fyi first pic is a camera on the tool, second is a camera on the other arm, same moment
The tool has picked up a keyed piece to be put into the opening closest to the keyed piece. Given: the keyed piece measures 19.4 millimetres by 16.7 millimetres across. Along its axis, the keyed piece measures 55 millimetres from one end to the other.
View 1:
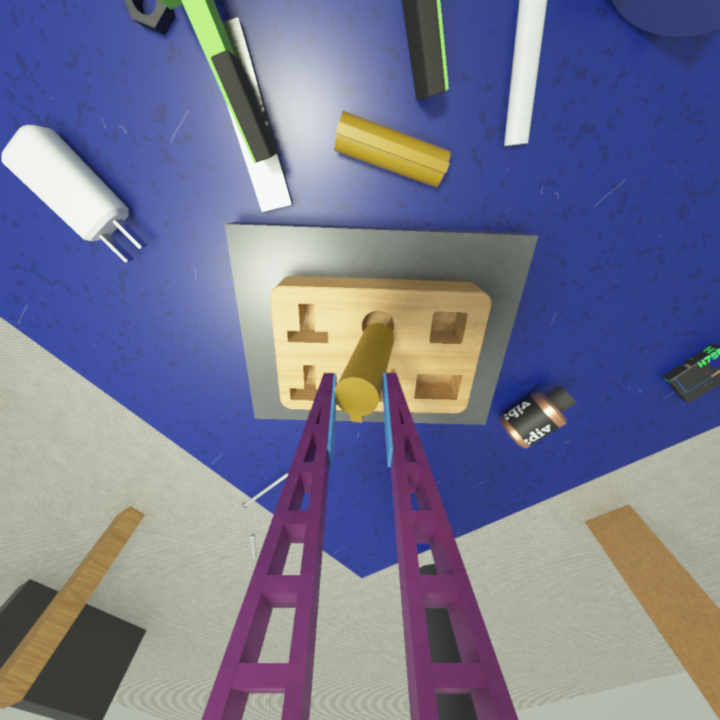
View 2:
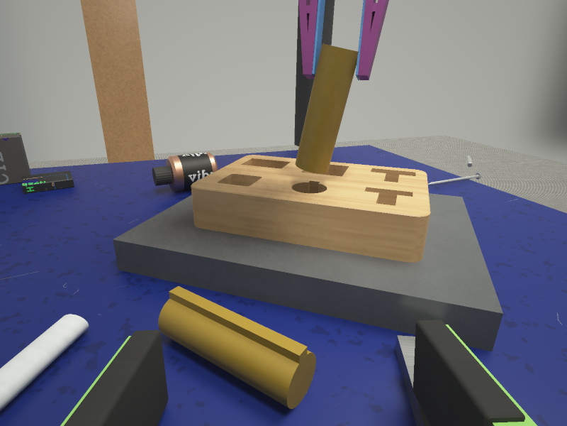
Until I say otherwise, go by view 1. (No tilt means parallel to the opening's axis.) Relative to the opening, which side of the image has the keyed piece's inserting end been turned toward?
Right
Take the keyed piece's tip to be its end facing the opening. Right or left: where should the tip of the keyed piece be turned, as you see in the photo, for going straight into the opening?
left
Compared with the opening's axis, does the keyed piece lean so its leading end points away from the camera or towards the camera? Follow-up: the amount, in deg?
Away, 2°
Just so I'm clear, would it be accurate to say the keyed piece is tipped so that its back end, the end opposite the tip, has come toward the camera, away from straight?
Yes
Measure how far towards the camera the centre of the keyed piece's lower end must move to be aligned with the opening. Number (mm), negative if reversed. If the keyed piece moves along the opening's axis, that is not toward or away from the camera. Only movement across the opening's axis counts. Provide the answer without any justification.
3
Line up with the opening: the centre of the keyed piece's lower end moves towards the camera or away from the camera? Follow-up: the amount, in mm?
Towards, 3 mm
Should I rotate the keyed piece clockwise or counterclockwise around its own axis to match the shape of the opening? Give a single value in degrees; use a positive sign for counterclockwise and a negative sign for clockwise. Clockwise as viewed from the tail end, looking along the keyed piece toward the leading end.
-2
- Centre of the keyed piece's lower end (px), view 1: (378, 338)
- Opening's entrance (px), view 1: (377, 326)
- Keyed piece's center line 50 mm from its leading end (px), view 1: (358, 390)
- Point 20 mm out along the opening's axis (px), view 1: (379, 341)
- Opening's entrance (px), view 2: (309, 187)
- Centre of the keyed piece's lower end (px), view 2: (311, 167)
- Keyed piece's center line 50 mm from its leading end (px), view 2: (337, 60)
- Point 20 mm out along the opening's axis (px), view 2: (310, 147)
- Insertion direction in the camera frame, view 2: [-0.01, 0.93, 0.37]
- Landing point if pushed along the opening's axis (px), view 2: (310, 186)
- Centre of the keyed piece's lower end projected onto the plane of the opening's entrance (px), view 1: (377, 330)
